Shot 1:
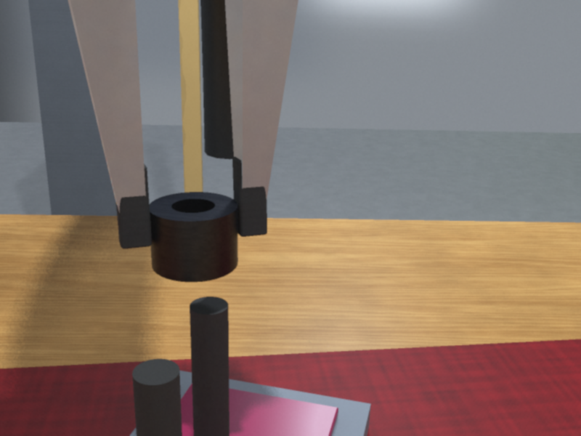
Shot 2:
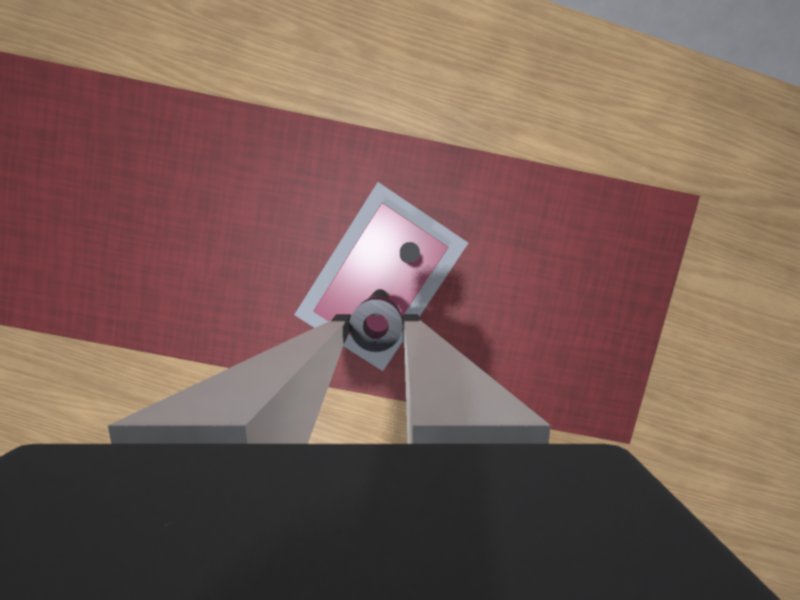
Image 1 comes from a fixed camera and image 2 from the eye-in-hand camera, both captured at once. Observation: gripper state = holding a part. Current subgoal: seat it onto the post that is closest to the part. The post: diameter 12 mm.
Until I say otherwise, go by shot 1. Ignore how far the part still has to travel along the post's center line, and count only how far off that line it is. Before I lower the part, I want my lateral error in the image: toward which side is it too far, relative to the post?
The left.

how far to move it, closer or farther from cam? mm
closer, 5.7 mm
